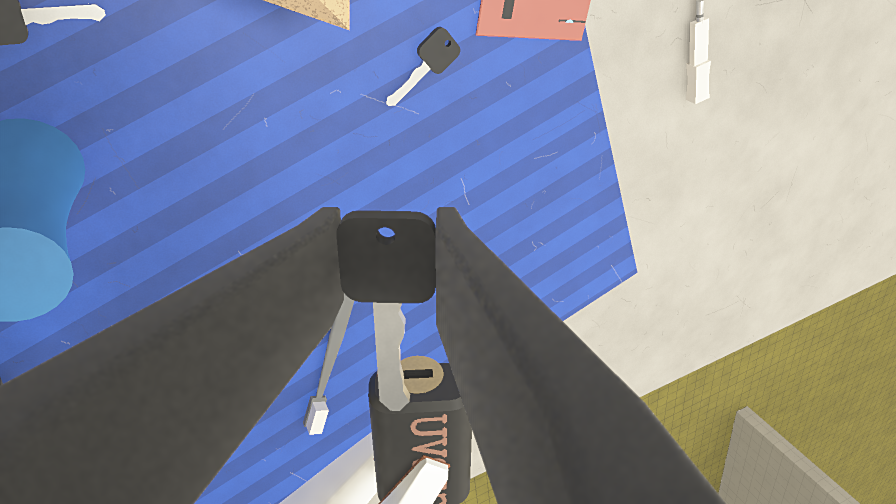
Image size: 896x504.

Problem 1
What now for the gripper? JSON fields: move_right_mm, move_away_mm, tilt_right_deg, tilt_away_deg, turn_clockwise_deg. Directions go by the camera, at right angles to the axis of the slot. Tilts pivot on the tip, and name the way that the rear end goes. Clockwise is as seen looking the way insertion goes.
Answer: {"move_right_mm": 5.8, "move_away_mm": 10.9, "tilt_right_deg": 0, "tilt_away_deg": -6, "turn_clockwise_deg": -7}

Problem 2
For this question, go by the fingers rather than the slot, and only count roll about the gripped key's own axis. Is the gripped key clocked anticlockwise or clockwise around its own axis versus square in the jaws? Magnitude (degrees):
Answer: clockwise, 3 degrees
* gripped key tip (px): x=395, y=407
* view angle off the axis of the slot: 45 degrees
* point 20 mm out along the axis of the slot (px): x=415, y=314
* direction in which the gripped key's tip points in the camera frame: [0.01, 0.88, 0.48]
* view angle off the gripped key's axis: 48 degrees
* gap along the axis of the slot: 0.2 mm
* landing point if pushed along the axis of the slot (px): x=395, y=407
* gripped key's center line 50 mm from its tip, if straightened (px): x=385, y=235
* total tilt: 6 degrees
